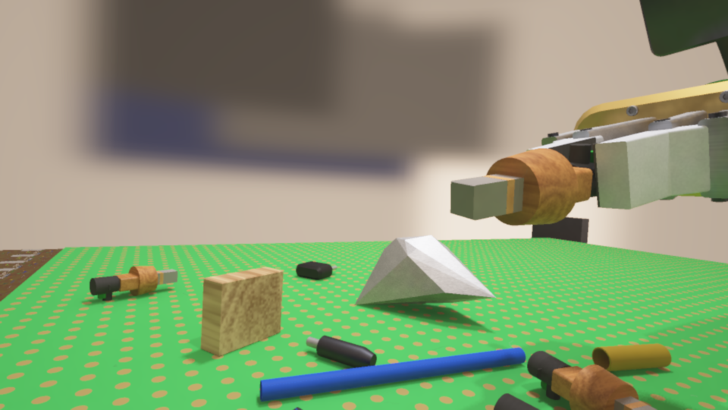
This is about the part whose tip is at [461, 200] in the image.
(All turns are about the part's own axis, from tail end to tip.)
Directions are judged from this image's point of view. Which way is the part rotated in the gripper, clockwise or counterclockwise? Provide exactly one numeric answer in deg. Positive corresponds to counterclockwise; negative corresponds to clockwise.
-7
